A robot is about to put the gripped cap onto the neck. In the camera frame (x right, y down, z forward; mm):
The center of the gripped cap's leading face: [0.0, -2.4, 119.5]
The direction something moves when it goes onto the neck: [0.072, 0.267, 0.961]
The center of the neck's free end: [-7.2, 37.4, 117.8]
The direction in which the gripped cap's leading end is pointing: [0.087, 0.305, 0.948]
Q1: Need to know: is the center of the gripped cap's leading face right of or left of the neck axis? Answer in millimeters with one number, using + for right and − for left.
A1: 7.8

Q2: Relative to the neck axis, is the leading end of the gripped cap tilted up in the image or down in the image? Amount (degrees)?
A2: 2.3° down

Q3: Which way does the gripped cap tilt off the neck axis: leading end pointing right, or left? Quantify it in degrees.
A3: 0.9° right

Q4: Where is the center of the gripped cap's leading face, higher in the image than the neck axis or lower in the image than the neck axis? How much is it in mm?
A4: 38.8 mm higher
